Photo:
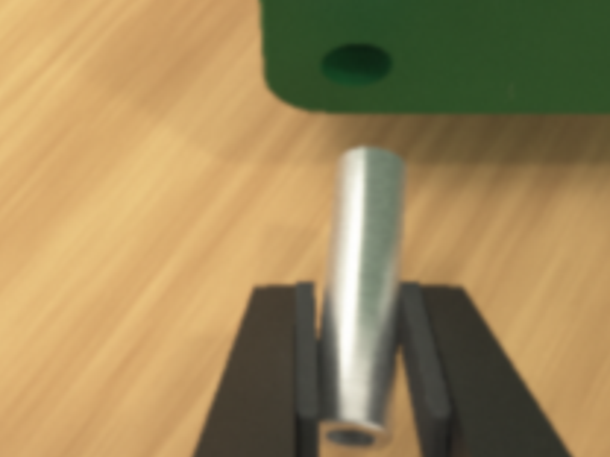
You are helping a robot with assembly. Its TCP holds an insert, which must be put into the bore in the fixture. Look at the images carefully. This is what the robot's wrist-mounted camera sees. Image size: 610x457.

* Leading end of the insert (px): (371, 168)
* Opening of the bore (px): (356, 65)
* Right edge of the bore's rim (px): (392, 63)
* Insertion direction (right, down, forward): [0.00, -0.85, 0.52]
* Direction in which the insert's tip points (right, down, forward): [0.11, -0.81, 0.57]
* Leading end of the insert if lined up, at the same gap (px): (359, 152)
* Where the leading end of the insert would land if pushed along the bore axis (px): (367, 83)
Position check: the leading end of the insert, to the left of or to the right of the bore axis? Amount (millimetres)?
1.1 mm right
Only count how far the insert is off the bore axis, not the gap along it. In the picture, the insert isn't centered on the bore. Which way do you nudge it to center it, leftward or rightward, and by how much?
Leftward, 1.1 mm
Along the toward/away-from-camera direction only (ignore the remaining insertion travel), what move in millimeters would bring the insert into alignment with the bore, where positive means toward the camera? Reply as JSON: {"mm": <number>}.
{"mm": 3.1}
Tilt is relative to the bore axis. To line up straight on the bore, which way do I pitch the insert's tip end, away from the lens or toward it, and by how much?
Toward the lens, 4°
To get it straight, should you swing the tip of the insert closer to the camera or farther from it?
closer
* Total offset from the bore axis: 3.3 mm
